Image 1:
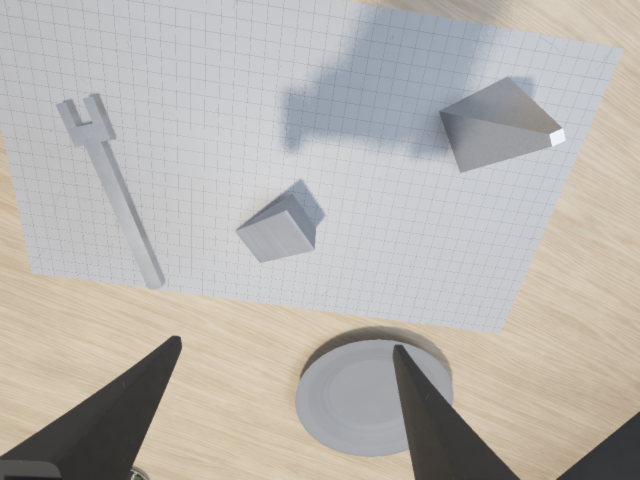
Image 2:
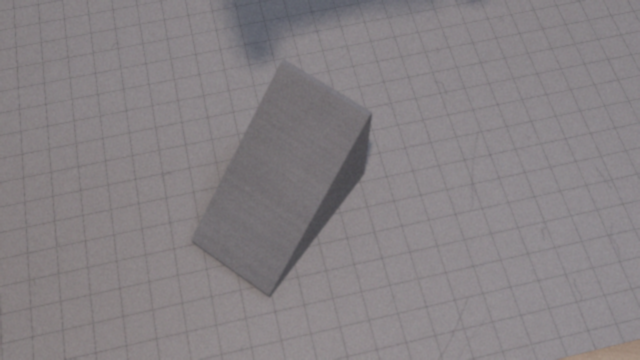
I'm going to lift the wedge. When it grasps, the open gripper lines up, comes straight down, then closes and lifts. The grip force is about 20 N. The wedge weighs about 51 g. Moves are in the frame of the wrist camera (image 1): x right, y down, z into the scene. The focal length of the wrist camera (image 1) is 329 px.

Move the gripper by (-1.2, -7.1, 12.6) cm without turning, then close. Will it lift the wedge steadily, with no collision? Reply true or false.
false

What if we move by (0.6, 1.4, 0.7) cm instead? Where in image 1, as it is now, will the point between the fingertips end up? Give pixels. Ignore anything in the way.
(305, 375)

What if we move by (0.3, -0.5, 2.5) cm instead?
(300, 318)

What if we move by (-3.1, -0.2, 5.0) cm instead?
(239, 311)

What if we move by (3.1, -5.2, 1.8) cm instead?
(364, 213)

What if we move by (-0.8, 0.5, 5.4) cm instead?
(282, 323)

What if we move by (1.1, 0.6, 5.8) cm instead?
(318, 323)

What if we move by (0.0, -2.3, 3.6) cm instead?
(294, 274)
